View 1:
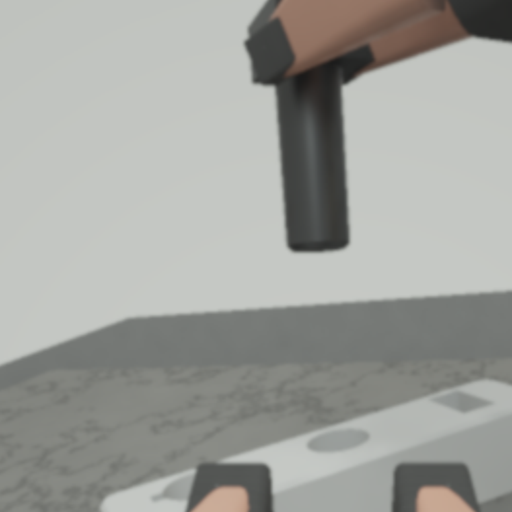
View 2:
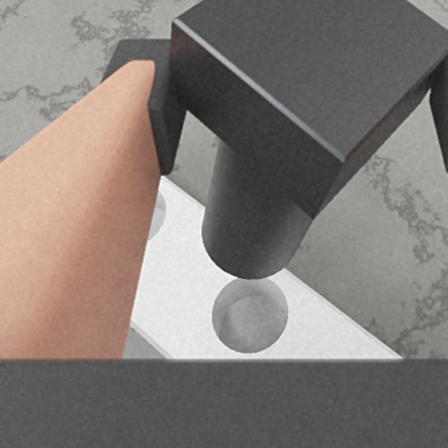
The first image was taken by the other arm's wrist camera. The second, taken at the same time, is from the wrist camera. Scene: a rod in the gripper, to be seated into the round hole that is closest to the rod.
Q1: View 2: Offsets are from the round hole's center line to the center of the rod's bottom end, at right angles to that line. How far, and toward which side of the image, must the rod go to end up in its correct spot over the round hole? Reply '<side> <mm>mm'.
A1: left 4.8mm
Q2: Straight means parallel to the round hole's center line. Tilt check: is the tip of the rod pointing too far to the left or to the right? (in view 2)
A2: left
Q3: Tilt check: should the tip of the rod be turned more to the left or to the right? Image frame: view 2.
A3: right
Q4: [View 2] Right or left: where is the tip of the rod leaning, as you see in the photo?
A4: left
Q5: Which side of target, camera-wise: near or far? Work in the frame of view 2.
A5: Near.
